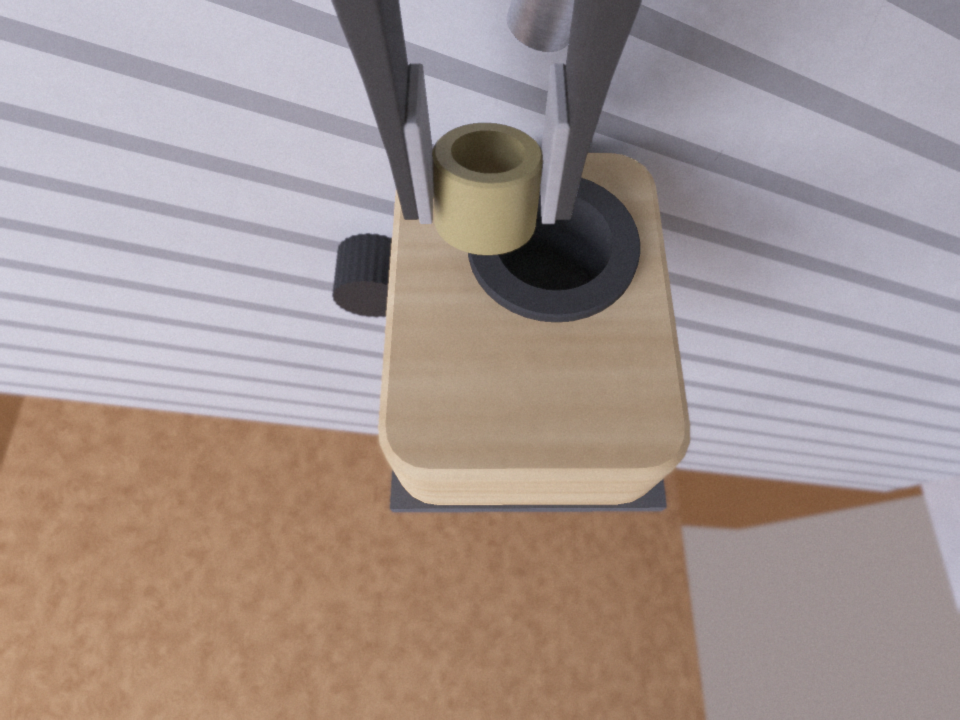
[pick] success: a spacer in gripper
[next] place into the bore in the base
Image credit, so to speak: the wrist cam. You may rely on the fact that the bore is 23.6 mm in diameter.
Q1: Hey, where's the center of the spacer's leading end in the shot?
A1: [485, 220]
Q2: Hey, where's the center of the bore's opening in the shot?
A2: [553, 239]
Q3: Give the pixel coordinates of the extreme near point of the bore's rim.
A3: [551, 290]
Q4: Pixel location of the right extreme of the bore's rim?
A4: [612, 244]
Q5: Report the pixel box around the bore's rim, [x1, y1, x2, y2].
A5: [495, 192, 612, 290]
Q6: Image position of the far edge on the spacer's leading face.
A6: [489, 189]
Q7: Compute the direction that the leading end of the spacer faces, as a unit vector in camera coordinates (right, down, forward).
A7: [-0.05, 0.62, 0.78]
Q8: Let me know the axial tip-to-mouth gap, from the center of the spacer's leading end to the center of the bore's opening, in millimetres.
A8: 10 mm
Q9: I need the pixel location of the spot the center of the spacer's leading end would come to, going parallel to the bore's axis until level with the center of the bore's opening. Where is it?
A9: [485, 249]
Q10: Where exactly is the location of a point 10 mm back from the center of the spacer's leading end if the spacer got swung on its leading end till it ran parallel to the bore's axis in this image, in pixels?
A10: [484, 184]
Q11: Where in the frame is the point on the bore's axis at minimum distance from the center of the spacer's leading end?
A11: [559, 209]
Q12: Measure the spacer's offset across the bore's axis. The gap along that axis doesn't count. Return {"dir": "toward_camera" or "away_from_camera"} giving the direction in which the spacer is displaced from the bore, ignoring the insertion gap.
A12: {"dir": "toward_camera"}
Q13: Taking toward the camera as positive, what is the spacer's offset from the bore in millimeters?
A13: 4 mm
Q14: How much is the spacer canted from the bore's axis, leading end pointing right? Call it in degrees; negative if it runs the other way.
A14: -1
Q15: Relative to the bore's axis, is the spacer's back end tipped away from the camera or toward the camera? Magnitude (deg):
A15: away, 14°
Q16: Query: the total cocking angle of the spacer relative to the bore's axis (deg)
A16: 14°
